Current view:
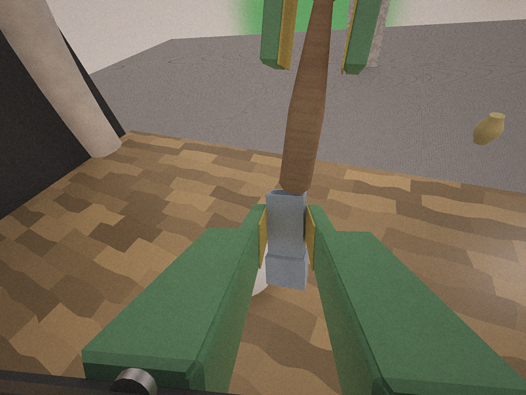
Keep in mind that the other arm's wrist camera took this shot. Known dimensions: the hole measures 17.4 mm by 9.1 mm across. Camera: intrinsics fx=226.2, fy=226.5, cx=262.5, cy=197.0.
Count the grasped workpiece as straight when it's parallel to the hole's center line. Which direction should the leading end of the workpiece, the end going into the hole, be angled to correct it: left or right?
right
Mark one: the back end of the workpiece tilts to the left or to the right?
right
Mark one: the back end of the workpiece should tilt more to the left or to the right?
left
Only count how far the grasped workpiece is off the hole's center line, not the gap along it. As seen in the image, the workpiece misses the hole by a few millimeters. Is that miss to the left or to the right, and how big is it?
To the right, 3.7 mm
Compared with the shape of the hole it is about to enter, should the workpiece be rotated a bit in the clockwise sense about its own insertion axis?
Yes
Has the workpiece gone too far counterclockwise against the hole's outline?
Yes
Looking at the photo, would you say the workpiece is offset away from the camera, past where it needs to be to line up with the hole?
No
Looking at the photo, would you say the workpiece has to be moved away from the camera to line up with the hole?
Yes
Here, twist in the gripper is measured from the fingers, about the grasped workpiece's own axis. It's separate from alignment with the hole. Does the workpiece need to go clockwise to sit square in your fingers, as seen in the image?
Yes
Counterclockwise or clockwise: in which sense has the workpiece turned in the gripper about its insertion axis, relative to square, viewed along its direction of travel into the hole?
Counterclockwise
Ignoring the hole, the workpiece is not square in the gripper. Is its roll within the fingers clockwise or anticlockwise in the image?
Anticlockwise
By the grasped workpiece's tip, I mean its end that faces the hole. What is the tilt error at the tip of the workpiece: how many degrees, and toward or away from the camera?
6° away from the camera
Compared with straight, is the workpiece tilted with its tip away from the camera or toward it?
It's tilted with its tip away from the camera.
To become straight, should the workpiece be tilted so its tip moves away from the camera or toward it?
It should be tilted so its tip moves toward the camera.
